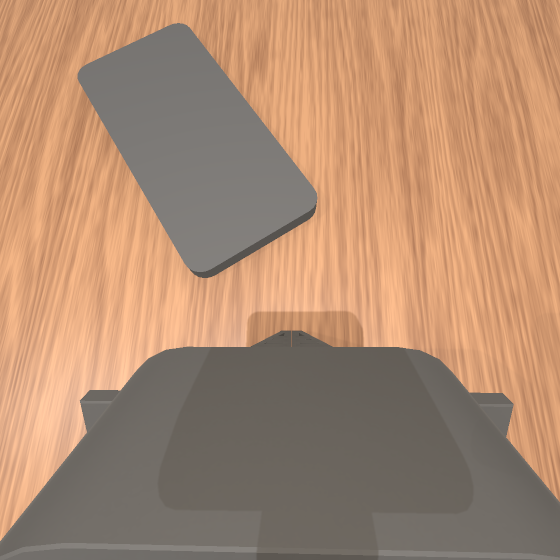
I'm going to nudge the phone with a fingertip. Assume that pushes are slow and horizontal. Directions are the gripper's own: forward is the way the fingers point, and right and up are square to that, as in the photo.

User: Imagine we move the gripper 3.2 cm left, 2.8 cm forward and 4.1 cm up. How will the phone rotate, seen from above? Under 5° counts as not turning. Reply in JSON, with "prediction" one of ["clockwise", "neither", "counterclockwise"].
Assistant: {"prediction": "neither"}

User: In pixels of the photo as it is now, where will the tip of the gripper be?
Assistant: (226, 235)

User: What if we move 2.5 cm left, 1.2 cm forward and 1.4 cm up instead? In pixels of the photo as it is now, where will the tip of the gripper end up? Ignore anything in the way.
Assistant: (238, 298)

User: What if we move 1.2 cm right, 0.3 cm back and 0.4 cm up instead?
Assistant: (318, 331)

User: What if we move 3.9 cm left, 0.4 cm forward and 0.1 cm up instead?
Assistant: (206, 332)

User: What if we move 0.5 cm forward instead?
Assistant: (291, 332)
